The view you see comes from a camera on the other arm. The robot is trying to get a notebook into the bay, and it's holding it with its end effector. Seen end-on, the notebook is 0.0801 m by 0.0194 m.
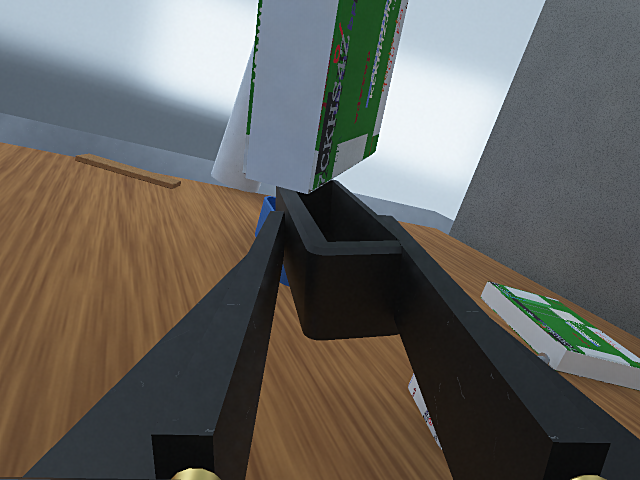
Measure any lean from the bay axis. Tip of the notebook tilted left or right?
Left
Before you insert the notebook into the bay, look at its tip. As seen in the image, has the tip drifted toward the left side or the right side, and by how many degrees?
The left side, 7 degrees
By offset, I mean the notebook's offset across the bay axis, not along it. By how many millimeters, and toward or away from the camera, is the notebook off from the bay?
3.8 mm toward the camera.
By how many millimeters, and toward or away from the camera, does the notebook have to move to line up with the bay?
3.8 mm away from the camera.
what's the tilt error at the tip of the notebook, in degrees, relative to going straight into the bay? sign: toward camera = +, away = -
-3°
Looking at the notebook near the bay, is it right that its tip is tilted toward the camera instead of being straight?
No
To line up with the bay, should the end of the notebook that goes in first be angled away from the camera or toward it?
toward
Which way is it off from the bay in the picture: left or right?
Left
